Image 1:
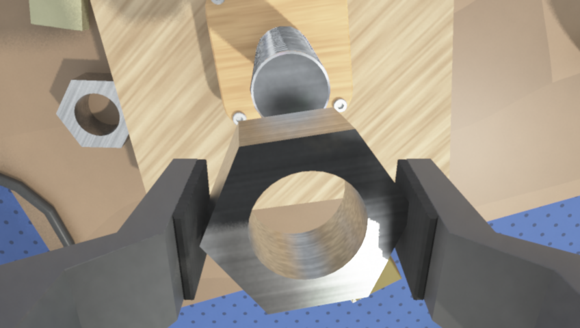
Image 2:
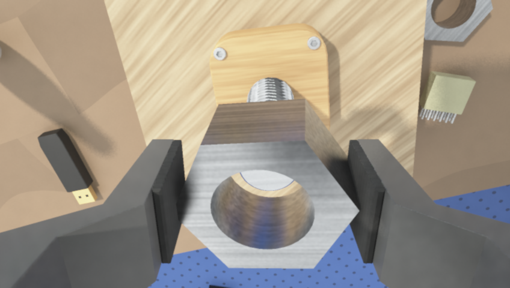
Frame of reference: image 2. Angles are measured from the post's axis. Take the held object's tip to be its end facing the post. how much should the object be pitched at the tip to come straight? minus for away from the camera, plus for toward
-4°
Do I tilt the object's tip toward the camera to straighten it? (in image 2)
No.
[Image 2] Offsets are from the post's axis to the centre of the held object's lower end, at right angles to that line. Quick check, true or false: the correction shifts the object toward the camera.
False
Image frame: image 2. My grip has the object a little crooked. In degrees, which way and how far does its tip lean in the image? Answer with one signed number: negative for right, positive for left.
-4°
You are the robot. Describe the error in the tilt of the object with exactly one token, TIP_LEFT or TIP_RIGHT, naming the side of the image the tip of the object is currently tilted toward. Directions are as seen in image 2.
TIP_RIGHT
